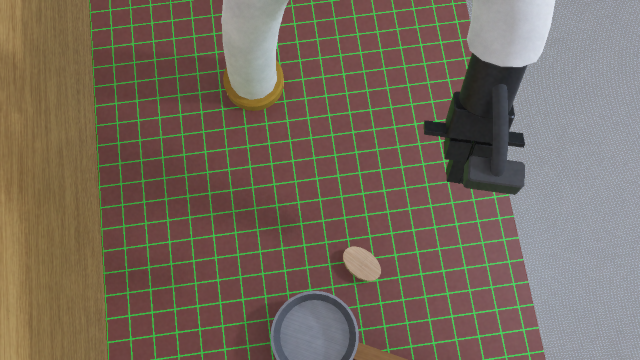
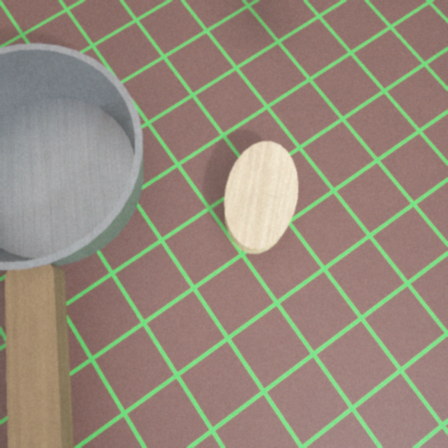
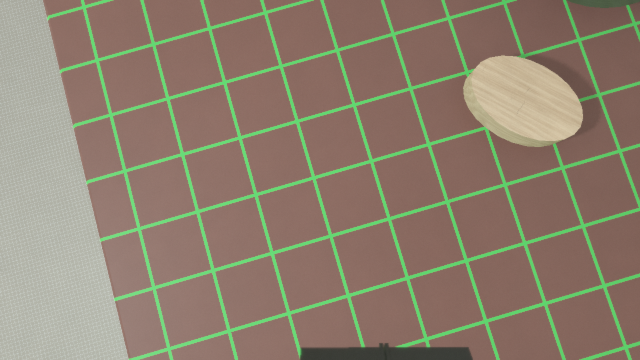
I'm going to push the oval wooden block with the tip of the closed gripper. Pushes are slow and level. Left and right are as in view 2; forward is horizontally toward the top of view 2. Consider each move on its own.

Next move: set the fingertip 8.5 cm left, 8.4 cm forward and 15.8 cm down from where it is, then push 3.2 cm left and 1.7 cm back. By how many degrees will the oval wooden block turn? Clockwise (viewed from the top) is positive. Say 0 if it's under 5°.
-12

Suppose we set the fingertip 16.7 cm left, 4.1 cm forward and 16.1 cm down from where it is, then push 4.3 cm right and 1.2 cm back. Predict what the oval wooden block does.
It slides, and turns counterclockwise by about 50° (seen from above).

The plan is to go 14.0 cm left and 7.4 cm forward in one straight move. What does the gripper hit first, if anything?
Nothing
